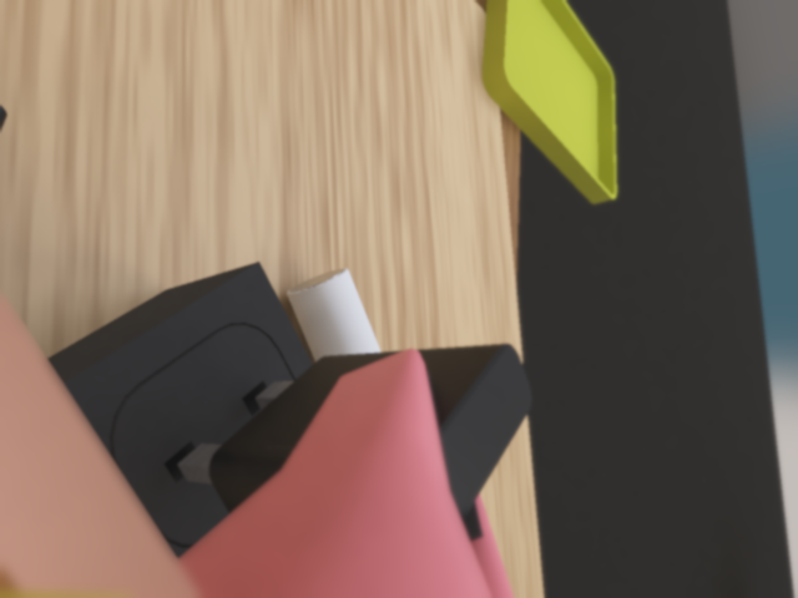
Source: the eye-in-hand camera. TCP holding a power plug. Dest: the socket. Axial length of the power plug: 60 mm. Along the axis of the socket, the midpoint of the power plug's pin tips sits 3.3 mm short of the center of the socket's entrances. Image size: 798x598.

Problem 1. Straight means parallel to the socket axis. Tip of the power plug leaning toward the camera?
Yes

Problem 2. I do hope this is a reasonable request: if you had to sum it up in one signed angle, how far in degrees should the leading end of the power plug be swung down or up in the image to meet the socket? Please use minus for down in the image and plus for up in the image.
-3°

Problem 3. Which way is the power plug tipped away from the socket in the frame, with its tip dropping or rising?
rising
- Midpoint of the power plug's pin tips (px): [232, 427]
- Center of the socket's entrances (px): [222, 428]
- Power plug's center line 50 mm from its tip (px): [427, 434]
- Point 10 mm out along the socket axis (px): [252, 426]
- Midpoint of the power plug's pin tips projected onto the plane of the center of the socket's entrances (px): [222, 428]
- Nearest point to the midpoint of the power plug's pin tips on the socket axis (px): [232, 427]
